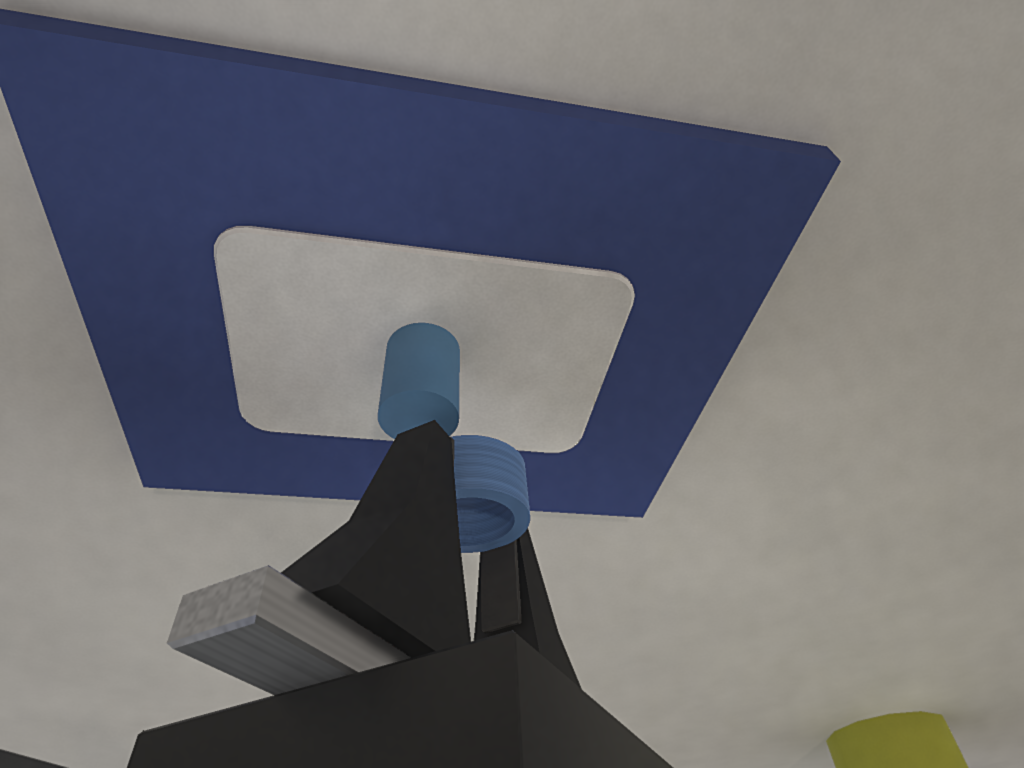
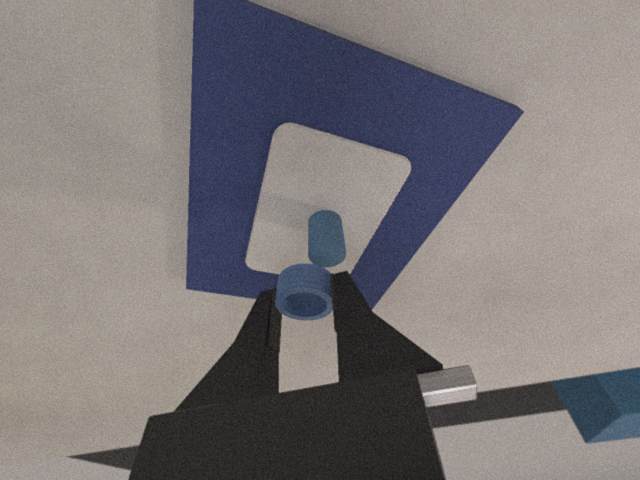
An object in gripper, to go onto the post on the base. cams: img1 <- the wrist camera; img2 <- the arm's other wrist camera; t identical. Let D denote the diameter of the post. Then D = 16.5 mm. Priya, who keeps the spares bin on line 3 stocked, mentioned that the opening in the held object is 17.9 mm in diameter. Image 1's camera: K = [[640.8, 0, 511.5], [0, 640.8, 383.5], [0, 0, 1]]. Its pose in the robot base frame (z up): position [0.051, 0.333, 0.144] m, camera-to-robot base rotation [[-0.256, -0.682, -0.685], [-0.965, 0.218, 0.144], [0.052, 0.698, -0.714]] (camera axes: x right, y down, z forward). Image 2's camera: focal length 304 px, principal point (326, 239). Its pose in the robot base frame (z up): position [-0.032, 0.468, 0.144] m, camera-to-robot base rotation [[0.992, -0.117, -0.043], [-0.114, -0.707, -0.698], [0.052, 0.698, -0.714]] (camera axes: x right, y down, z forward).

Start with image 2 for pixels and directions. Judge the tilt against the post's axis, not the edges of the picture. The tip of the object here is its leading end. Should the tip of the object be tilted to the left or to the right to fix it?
The tip should be tilted to the left.

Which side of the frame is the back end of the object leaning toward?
Left

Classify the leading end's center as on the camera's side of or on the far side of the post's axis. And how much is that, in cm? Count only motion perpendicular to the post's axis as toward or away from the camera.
0.8 cm to the far side

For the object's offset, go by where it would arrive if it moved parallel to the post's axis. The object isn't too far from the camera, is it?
Yes, it is.
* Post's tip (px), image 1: (418, 418)
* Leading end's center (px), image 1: (466, 470)
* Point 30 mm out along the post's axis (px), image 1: (409, 548)
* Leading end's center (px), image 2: (306, 280)
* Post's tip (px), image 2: (327, 255)
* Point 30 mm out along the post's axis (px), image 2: (331, 316)
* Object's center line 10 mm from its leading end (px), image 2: (305, 300)
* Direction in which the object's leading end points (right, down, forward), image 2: [0.01, -0.71, 0.71]
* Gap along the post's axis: 0.7 cm
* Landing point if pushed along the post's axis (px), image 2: (306, 268)
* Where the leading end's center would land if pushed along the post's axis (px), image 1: (466, 443)
